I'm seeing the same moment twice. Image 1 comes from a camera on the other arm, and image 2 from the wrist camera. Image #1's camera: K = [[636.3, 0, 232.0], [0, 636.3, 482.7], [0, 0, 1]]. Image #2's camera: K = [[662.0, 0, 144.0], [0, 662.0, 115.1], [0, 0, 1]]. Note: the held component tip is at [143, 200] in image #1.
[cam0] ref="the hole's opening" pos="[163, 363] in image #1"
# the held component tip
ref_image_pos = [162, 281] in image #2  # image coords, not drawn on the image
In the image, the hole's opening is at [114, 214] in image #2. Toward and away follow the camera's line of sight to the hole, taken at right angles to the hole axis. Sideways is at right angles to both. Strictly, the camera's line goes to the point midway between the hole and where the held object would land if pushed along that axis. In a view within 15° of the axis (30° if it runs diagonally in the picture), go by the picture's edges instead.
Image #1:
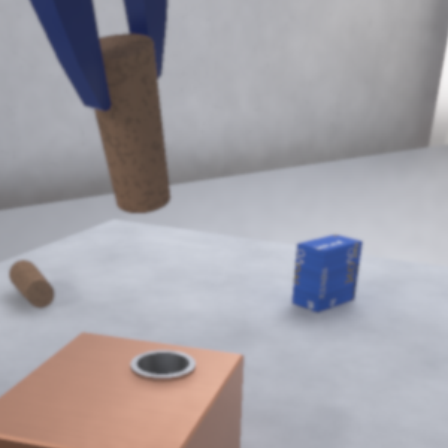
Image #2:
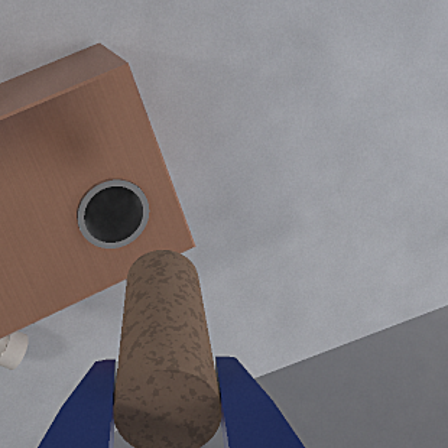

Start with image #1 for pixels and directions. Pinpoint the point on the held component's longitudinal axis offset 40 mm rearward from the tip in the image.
[118, 55]
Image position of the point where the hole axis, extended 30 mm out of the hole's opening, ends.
[160, 281]
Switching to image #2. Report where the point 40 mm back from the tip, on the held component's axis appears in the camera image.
[167, 404]
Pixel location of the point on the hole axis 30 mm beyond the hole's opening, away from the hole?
[138, 256]
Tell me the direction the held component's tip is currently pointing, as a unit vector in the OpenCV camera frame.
[0.01, -0.33, 0.94]
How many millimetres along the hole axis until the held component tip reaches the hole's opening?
55 mm
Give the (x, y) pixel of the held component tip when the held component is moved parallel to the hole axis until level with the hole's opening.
[112, 198]
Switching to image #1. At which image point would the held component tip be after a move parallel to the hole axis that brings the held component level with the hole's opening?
[151, 359]
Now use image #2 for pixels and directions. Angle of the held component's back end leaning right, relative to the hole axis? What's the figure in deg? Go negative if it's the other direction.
-16
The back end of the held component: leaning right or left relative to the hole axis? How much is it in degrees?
Left, 16 degrees
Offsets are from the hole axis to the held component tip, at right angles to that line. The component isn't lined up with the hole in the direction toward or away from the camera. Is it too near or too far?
Too near
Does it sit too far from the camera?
No.
